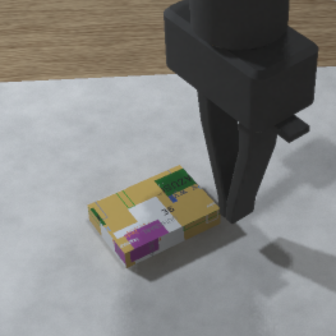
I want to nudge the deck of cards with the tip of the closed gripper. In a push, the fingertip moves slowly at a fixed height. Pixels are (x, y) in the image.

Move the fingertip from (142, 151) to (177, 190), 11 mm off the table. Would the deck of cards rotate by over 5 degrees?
Yes
